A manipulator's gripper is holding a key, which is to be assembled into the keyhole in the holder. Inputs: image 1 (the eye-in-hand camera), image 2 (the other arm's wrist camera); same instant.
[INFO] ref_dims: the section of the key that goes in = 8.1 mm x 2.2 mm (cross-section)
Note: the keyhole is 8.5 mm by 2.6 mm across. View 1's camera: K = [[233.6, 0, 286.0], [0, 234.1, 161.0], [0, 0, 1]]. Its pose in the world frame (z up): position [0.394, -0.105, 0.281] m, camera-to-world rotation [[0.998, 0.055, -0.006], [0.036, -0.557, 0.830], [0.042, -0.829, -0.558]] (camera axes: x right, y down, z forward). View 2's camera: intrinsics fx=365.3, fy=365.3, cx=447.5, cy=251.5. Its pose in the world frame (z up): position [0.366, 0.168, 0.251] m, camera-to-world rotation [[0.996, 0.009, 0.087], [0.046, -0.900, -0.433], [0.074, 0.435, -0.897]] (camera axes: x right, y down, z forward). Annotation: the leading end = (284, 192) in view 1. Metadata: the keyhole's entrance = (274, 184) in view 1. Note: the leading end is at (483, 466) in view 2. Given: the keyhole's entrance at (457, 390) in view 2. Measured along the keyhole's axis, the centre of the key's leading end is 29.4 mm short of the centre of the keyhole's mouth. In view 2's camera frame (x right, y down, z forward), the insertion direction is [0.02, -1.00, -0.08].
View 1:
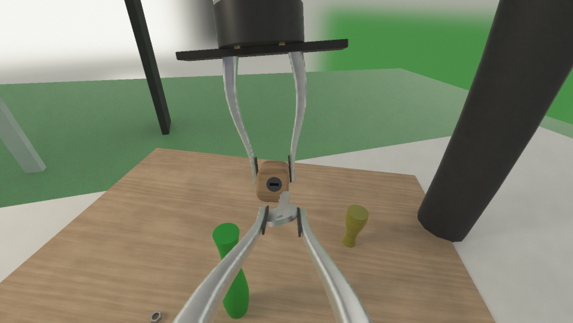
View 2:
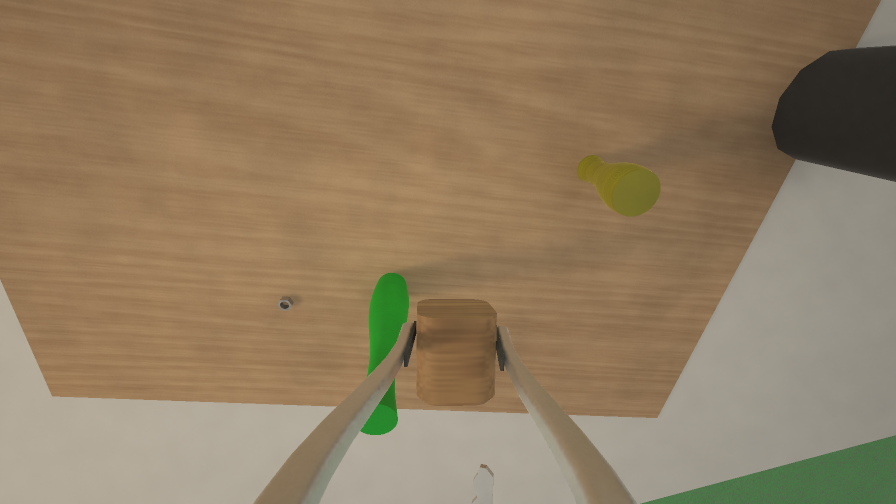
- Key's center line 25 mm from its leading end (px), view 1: (282, 205)
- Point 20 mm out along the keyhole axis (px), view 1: (272, 192)
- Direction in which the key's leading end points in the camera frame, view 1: [0.04, -0.20, 0.98]
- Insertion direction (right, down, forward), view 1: [0.02, -0.22, 0.98]
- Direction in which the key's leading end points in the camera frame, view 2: [0.04, -1.00, -0.05]
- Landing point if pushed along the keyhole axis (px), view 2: (485, 393)
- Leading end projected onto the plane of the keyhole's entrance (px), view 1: (285, 181)
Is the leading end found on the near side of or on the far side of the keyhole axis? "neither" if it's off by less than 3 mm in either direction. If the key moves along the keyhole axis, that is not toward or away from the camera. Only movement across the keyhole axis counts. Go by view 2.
neither
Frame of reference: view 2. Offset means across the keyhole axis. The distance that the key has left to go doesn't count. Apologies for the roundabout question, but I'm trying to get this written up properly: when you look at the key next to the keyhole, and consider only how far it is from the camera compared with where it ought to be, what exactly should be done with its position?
Move it farther from the camera
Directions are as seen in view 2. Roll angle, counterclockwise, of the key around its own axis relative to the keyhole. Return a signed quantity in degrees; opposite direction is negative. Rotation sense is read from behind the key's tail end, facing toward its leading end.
18.7
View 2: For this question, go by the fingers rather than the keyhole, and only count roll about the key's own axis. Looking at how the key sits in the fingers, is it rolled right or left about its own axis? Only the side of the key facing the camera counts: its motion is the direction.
Left
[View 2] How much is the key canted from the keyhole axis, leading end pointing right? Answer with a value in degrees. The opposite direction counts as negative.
1.4
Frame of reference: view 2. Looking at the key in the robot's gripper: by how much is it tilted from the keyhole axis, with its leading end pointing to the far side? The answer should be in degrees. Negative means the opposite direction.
1.4
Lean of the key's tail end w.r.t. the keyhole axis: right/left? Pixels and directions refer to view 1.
Left
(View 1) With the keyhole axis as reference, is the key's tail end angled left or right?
Left
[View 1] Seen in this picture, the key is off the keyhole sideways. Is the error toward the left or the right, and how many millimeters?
Toward the right, 9.8 mm
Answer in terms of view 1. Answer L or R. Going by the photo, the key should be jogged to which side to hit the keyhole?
L
